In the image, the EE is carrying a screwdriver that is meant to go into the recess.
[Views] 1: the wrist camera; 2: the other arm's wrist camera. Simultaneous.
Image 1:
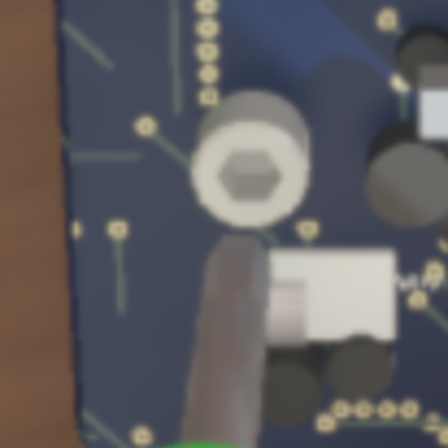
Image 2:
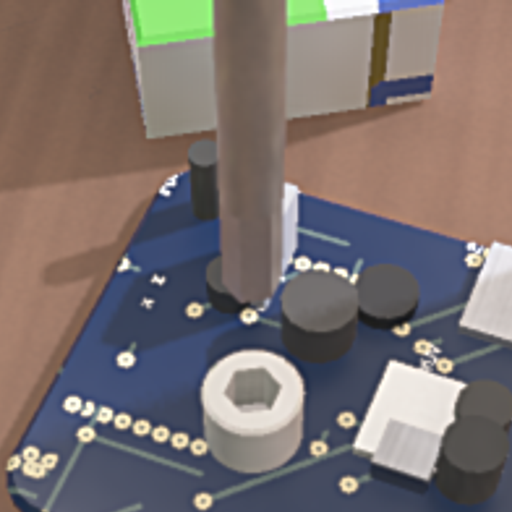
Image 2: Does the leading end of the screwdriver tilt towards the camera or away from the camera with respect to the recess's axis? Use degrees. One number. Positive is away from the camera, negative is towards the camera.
0

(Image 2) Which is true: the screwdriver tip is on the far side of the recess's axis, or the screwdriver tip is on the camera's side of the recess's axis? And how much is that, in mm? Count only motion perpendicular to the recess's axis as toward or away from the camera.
0.0 mm

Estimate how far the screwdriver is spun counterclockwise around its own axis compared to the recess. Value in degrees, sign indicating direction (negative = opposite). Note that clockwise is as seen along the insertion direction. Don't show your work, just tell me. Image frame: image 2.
0

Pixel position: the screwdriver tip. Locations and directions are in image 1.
(240, 259)

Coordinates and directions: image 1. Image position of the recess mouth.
(249, 176)

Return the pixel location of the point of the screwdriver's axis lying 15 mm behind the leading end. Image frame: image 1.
(228, 355)

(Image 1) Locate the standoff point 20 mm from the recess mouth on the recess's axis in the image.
(237, 288)

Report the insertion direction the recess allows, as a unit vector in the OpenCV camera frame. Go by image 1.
[0.00, -0.37, 0.93]

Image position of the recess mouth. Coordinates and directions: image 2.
(252, 389)

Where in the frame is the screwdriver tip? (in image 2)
(252, 282)

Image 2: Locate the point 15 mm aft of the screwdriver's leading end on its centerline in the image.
(251, 144)

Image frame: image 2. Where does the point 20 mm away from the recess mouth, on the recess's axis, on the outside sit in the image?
(251, 240)

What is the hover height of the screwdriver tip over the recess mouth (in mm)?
15.0

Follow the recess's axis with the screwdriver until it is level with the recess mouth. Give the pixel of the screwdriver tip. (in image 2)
(253, 390)

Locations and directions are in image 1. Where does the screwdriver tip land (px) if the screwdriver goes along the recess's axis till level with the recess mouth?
(249, 177)
